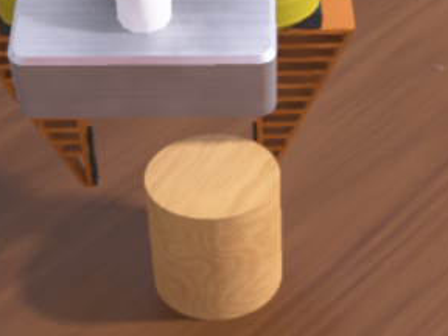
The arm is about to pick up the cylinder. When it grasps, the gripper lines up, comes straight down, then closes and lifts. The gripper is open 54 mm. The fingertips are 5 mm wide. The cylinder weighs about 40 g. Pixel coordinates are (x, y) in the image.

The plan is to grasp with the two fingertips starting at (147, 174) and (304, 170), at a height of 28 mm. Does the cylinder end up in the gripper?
No.
